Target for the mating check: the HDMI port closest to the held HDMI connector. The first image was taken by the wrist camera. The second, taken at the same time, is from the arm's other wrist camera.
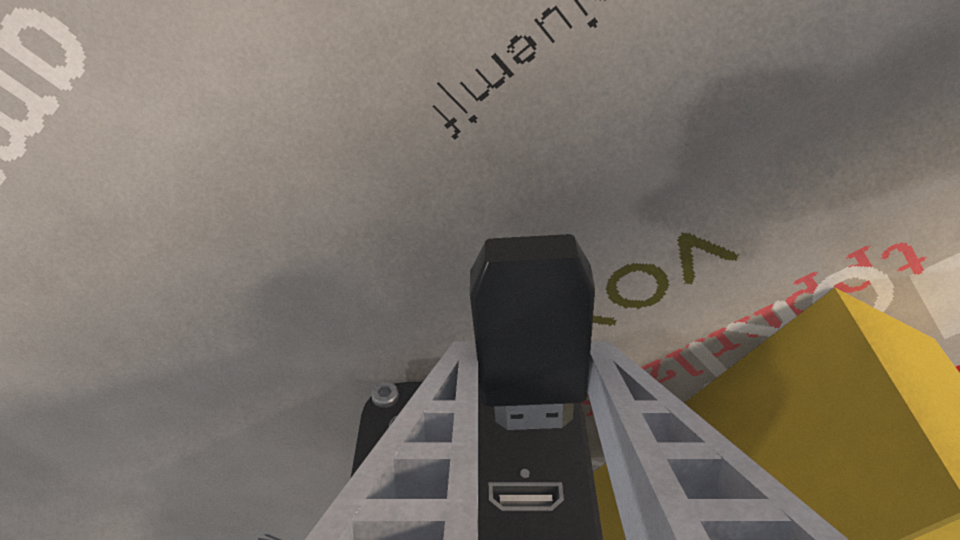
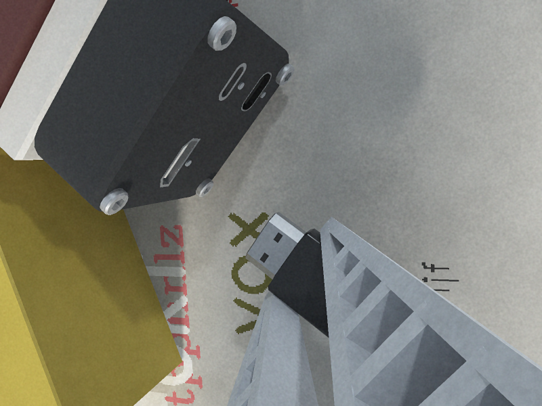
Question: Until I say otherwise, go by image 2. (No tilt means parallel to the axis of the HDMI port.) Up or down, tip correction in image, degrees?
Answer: Up 4°
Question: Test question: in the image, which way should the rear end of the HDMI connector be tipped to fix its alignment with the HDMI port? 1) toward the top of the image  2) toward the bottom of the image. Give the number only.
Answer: 2
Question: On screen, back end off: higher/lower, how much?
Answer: Higher, 4°
